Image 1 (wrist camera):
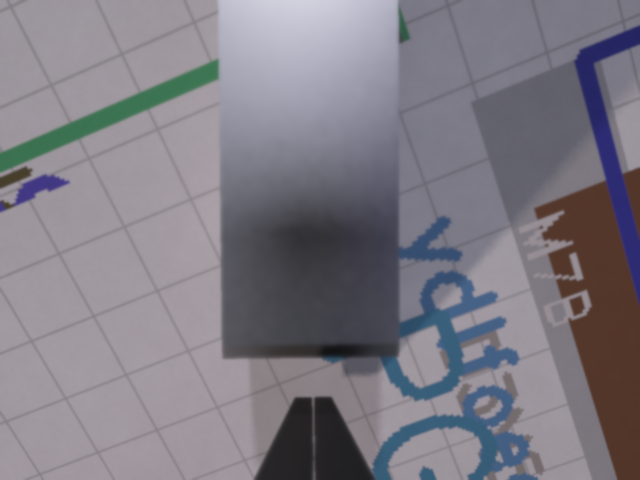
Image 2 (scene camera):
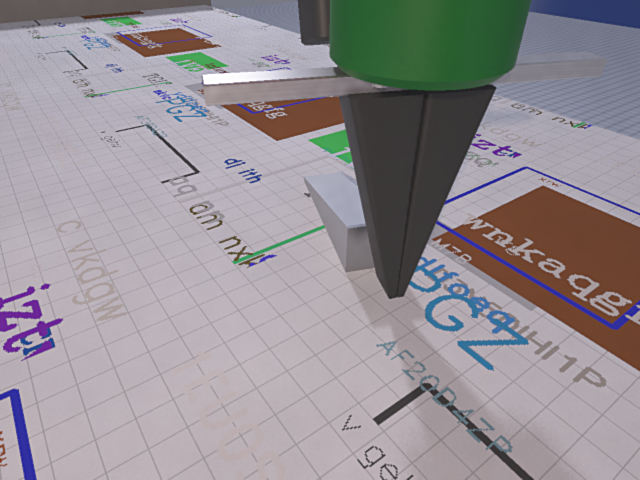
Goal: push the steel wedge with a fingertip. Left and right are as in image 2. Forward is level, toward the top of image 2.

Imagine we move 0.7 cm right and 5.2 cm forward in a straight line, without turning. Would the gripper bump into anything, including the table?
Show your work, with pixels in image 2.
Path of the gripper's tip: [389, 288] to [389, 221]
Height above the table: 0.8 cm to 0.8 cm
After 1.8 cm, a finger hits the steel wedge at [398, 220].
Answer: Yes
